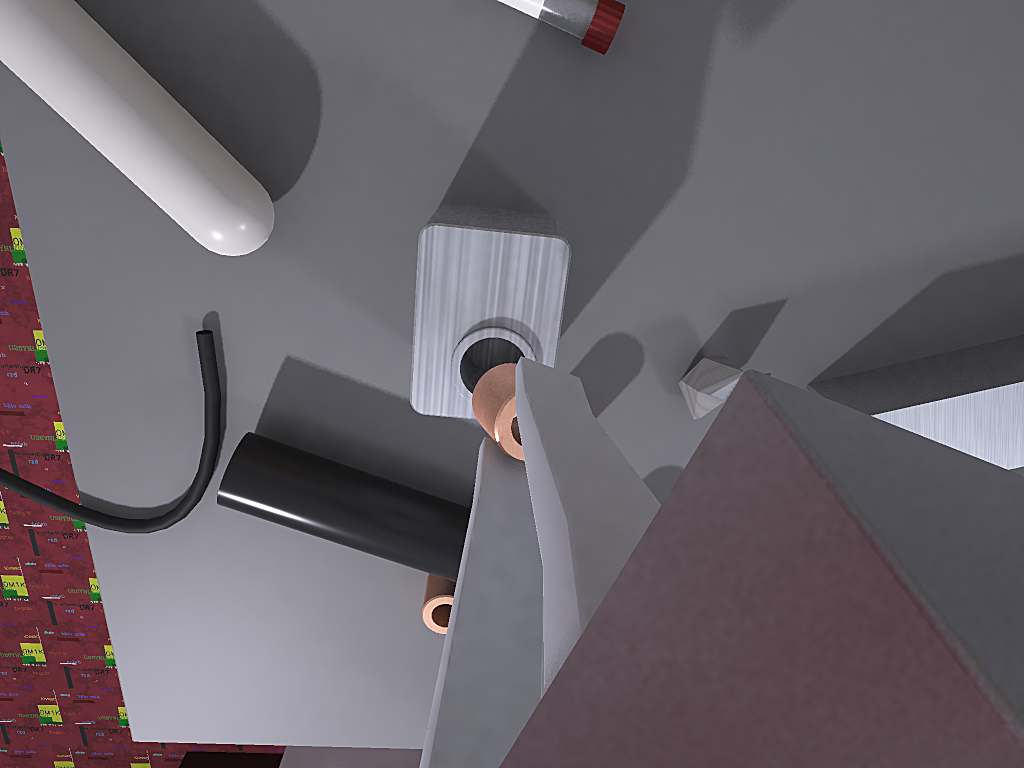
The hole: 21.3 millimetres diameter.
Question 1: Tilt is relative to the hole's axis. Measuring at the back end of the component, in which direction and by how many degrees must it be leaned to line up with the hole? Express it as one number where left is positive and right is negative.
+18°
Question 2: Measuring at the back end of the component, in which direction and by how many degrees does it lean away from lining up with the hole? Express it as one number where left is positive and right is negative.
-18°
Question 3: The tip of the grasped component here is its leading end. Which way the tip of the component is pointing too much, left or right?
It points too much to the left.
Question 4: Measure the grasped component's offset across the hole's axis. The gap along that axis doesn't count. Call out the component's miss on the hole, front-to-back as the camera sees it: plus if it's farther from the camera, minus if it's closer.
+1 mm
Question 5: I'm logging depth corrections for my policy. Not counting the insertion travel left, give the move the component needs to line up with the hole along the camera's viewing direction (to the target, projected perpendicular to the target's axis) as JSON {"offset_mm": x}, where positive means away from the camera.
{"offset_mm": -1}
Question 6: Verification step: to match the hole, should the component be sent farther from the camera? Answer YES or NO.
NO
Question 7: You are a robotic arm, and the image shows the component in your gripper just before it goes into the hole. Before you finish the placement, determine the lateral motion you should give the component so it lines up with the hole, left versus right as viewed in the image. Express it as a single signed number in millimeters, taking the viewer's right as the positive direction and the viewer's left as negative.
-4 mm
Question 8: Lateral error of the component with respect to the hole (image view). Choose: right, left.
Right
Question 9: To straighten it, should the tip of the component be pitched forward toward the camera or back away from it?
The tip should be pitched forward toward the camera.
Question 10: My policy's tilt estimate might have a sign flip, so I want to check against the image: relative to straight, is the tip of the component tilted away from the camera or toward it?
The tip is tilted away from the camera.
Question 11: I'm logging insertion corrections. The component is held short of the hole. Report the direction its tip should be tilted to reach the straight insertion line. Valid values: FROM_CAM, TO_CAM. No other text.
TO_CAM
